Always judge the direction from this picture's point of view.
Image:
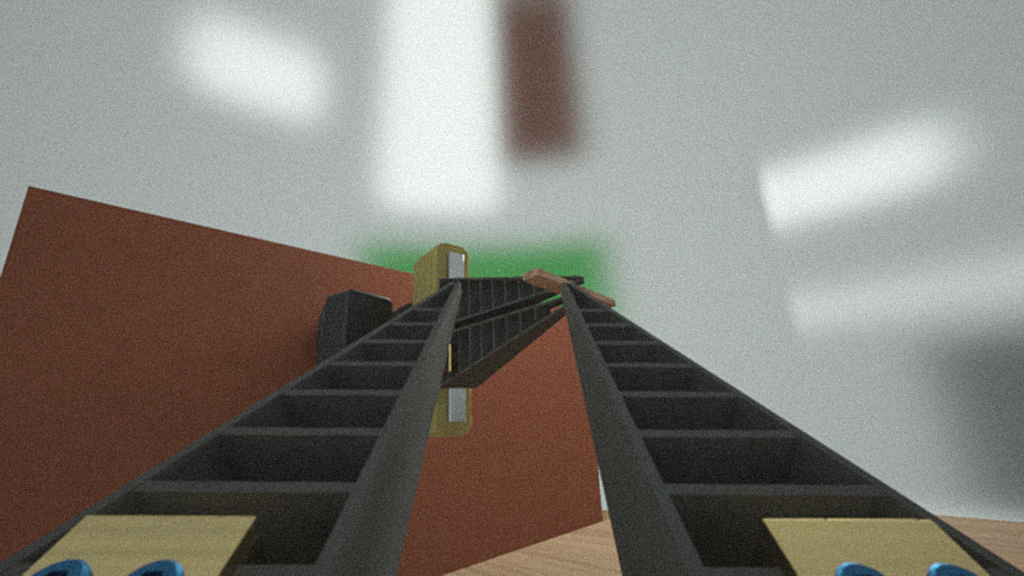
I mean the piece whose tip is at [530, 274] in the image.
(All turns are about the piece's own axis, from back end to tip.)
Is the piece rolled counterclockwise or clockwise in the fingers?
Counterclockwise
